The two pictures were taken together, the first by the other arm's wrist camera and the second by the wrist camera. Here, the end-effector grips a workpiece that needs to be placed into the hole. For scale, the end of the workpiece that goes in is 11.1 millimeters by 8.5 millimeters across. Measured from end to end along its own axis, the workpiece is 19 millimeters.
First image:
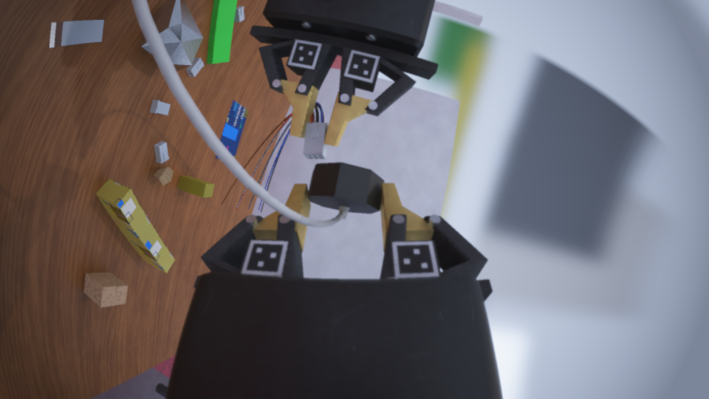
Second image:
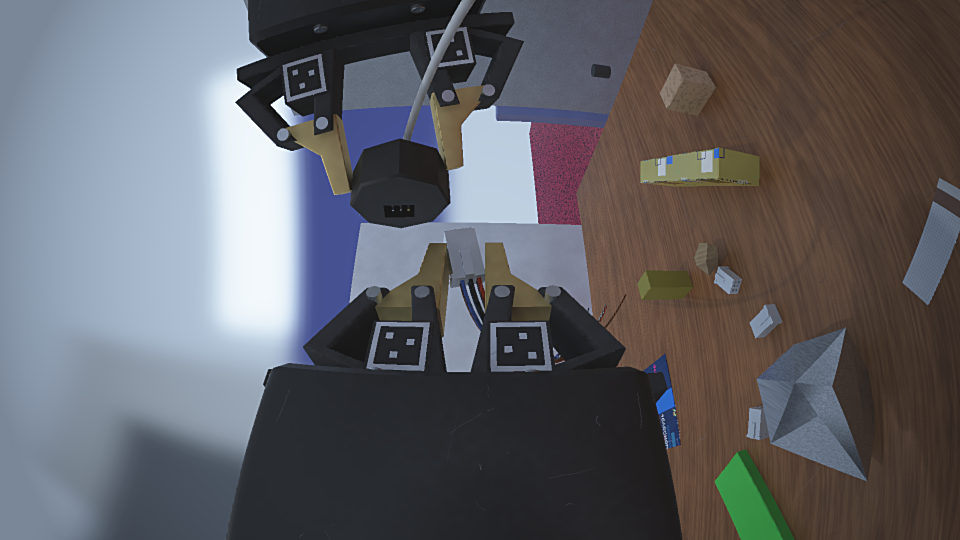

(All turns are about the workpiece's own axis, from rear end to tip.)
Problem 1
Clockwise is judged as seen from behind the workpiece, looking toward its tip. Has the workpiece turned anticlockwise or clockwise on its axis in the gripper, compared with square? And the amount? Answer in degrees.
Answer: 9° clockwise
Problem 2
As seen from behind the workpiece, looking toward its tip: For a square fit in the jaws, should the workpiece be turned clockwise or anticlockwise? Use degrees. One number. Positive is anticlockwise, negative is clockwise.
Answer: 9
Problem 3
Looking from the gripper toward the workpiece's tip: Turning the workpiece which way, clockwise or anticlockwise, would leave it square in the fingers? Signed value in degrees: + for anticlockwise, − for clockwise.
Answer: 9
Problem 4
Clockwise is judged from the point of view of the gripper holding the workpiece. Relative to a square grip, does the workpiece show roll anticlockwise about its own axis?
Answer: No
